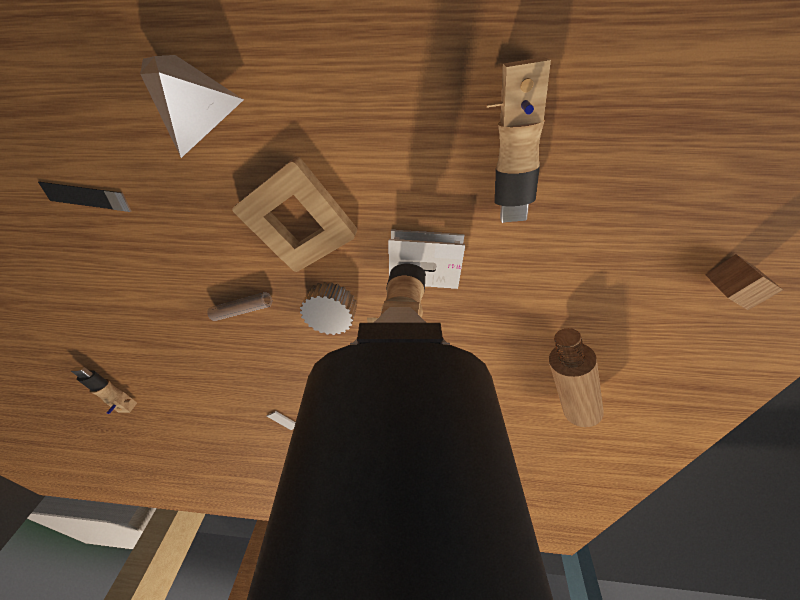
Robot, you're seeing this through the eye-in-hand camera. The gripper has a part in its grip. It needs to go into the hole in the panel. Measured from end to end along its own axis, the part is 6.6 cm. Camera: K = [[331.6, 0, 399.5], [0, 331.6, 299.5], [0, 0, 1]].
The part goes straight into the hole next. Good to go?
No. Swing the part's back end 8 degrees away from the camera, pivoting on its tip. Turn it 3 degrees clockwise, as seen from its back end. Move the part 8.0 mm right and 1.3 mm away from the camera. Then guide it straight in.
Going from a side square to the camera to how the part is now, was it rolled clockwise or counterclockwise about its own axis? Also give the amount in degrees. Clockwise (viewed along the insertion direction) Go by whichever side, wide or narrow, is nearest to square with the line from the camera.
counterclockwise, 8 degrees
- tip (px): (409, 265)
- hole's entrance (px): (423, 266)
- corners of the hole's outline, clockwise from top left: (410, 261), (436, 262), (435, 272), (410, 270)
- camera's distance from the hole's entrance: 18.9 cm
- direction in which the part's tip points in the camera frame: [0.10, -0.55, 0.83]
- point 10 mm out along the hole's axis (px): (422, 277)
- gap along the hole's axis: 1.8 mm
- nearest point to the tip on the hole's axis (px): (423, 268)
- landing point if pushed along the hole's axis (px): (409, 263)
